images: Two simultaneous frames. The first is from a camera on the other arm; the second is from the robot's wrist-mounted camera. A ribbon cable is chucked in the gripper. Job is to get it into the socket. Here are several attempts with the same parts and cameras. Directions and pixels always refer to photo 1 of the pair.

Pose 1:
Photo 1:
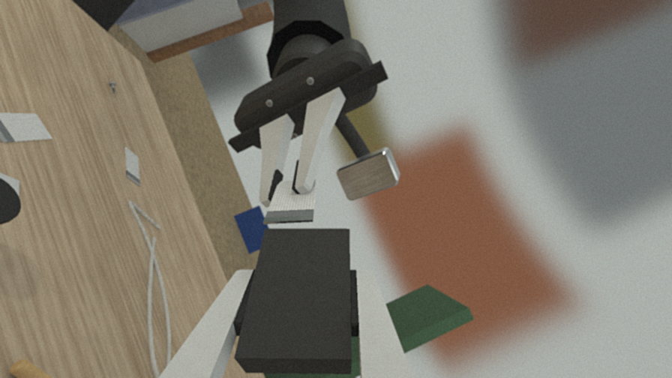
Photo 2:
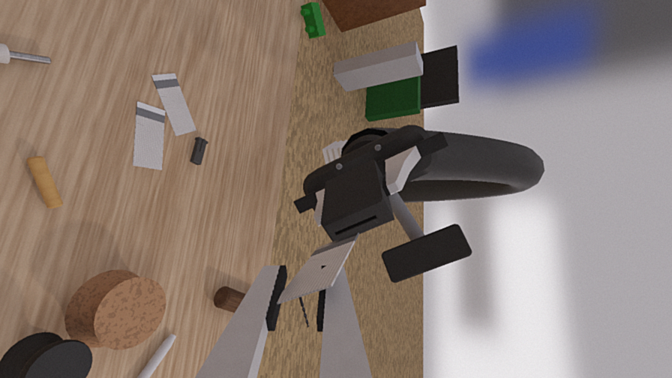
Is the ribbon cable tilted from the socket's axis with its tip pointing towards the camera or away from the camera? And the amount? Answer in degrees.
Towards, 21°
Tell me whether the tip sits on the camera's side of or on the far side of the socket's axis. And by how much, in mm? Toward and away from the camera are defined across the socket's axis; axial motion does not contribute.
Far side, 3.2 mm
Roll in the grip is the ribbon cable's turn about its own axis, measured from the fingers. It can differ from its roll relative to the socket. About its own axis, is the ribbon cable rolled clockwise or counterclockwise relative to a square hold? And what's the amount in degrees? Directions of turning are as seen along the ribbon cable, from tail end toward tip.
Counterclockwise, 25°
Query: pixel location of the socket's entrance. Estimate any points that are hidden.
[305, 236]
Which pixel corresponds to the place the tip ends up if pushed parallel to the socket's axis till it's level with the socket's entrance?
[285, 238]
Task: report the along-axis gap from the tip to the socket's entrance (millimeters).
8.7 mm

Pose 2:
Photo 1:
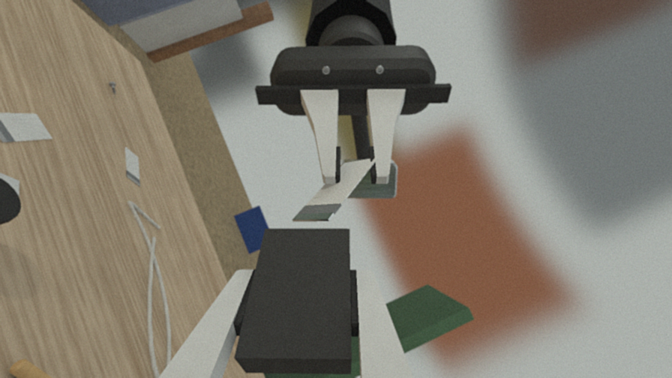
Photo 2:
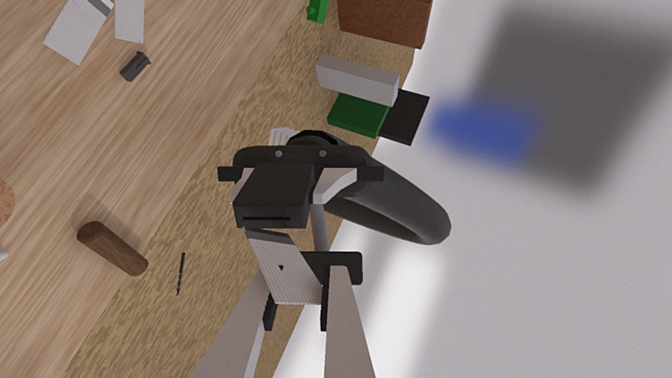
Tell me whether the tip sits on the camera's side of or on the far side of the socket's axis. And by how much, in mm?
Camera's side, 2.1 mm
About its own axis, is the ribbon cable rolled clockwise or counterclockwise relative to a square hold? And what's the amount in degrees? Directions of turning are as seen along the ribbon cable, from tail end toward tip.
Clockwise, 28°
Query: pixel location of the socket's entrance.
[305, 236]
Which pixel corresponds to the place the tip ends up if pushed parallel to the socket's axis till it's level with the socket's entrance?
[308, 233]
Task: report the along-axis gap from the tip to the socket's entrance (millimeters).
6.5 mm
